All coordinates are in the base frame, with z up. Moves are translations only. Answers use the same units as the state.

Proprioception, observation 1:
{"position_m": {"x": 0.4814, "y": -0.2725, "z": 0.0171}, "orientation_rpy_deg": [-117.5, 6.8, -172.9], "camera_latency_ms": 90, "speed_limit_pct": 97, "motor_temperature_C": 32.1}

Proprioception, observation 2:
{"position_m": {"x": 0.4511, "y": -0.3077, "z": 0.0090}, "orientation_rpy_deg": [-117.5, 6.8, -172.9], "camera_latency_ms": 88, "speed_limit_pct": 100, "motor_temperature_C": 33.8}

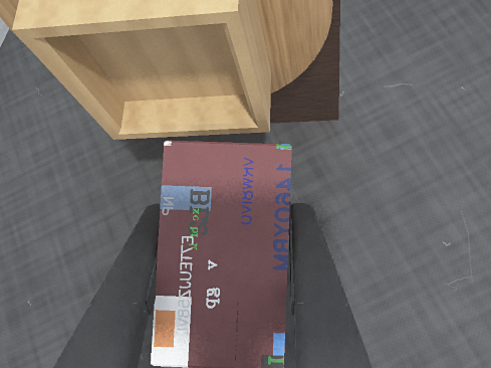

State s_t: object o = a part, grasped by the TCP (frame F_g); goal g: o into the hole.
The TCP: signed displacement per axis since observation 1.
{"x": -0.0303, "y": -0.0352, "z": -0.0081}
